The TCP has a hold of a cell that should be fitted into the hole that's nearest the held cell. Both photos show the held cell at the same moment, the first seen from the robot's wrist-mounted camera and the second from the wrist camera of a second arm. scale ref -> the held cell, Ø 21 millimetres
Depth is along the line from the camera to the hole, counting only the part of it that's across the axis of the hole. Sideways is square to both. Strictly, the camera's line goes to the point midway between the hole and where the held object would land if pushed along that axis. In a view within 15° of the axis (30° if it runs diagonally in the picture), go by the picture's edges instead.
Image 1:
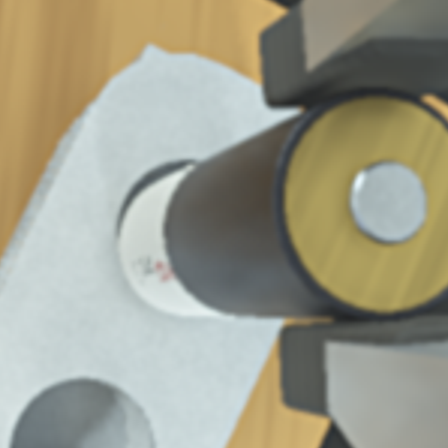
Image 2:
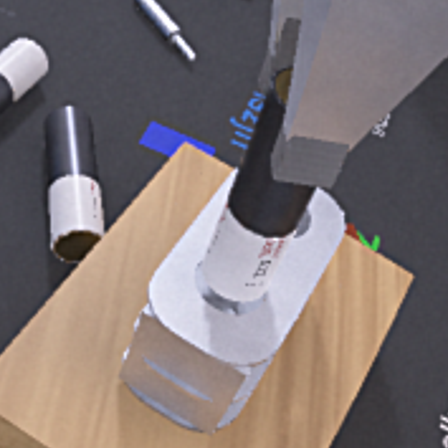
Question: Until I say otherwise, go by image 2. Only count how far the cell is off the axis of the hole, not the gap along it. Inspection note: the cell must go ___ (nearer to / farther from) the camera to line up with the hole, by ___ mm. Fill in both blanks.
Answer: Nearer to, 2.4 mm
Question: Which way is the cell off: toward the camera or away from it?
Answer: Away from the camera, 2.4 mm.
